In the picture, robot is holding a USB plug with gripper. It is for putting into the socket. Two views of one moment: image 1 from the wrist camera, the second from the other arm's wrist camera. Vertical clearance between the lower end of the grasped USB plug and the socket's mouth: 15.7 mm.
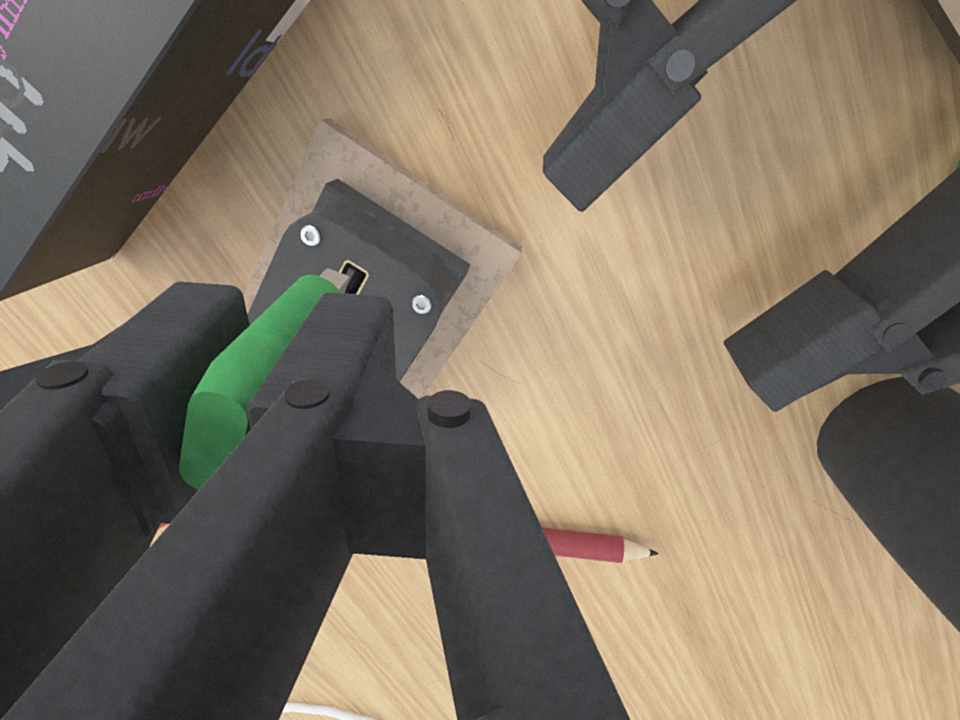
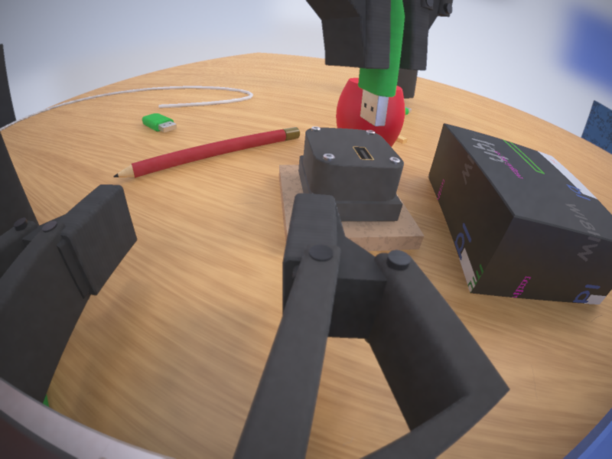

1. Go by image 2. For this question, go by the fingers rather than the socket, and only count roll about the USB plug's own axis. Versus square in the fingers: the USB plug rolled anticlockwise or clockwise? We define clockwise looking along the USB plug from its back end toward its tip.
Clockwise

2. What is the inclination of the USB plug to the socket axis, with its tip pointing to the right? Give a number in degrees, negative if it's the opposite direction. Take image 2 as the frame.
3

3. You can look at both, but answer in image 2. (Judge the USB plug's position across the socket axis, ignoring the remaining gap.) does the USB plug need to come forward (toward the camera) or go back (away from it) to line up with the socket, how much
back, 4 mm

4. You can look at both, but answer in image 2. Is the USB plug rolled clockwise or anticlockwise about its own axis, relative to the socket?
Anticlockwise

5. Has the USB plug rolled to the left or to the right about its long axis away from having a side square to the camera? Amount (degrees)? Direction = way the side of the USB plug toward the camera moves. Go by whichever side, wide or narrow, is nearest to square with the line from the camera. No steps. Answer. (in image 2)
Right, 31°

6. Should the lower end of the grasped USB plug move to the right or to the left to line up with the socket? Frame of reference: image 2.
Left
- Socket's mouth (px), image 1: (345, 290)
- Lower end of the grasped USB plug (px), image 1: (330, 298)
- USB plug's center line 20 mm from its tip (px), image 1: (294, 343)
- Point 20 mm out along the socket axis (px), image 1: (312, 323)
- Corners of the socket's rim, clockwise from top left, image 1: (346, 261), (367, 273), (343, 317), (323, 306)
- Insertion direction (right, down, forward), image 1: [0.09, -0.45, 0.89]
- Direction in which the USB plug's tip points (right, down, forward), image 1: [0.05, -0.48, 0.88]
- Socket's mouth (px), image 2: (362, 153)
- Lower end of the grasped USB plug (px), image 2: (372, 121)
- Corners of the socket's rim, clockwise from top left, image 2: (353, 146), (364, 147), (373, 159), (361, 159)
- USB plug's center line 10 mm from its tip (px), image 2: (375, 96)
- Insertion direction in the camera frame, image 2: [-0.08, 0.79, 0.61]
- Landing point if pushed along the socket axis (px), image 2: (365, 157)
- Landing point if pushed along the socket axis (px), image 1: (354, 275)
